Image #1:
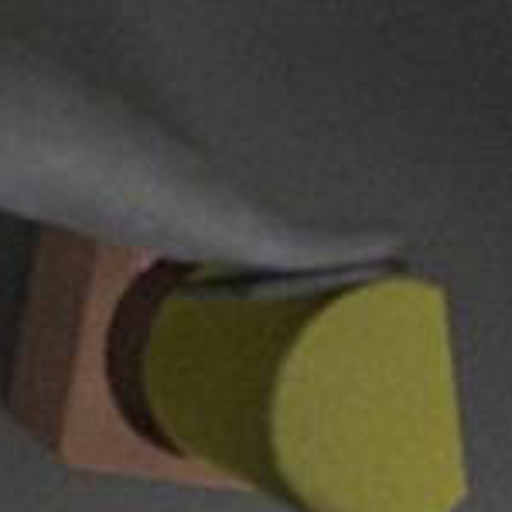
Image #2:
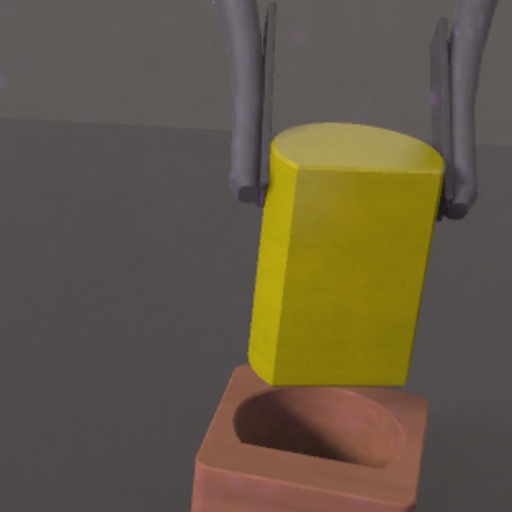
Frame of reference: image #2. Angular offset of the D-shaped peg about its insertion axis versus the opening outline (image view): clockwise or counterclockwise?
counterclockwise
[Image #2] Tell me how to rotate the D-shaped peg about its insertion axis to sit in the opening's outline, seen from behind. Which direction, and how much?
Clockwise, 20 degrees
